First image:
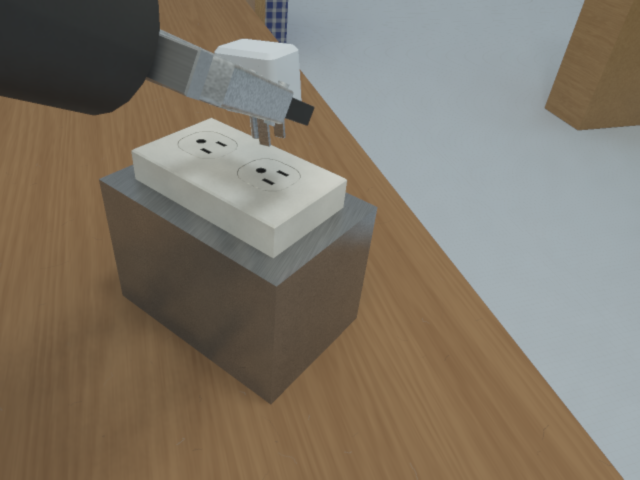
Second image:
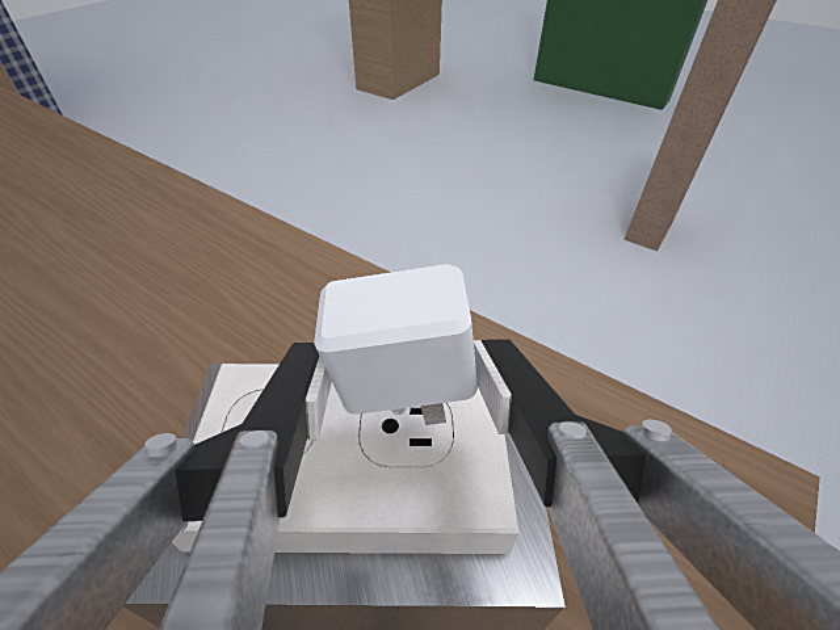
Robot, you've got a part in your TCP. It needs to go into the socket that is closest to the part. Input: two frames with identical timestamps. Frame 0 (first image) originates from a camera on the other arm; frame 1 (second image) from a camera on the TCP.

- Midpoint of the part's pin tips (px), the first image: [265, 139]
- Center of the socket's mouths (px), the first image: [268, 174]
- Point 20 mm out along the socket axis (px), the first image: [269, 142]
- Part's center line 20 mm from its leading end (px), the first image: [261, 102]
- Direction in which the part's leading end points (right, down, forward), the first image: [0.04, 0.84, 0.55]
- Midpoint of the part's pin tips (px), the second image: [417, 406]
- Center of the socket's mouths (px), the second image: [406, 426]
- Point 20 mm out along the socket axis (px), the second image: [405, 394]
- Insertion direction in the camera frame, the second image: [0.00, 0.71, 0.70]
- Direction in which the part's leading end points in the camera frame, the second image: [0.15, 0.70, 0.70]
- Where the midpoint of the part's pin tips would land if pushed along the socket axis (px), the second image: [417, 448]
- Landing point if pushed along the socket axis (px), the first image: [264, 182]

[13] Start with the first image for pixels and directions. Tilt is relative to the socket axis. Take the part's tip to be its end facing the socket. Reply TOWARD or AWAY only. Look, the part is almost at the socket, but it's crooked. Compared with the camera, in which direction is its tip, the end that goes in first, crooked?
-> TOWARD

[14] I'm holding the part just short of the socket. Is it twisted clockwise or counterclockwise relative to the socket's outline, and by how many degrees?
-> Counterclockwise, 3 degrees.

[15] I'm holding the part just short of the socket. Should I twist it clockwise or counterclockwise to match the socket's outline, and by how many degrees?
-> Clockwise, 3 degrees.

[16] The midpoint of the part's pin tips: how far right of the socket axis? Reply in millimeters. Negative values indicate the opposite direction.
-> -2.6

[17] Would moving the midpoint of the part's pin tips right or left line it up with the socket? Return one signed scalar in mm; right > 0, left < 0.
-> 2.6

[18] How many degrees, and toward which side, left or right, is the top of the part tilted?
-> 7 degrees, left

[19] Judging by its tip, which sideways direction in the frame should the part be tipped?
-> Left

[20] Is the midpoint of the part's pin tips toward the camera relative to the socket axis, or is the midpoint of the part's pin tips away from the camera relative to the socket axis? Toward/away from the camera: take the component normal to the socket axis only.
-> Toward

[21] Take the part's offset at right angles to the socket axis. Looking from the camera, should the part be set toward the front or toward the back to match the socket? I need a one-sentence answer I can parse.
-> It should be set toward the back.
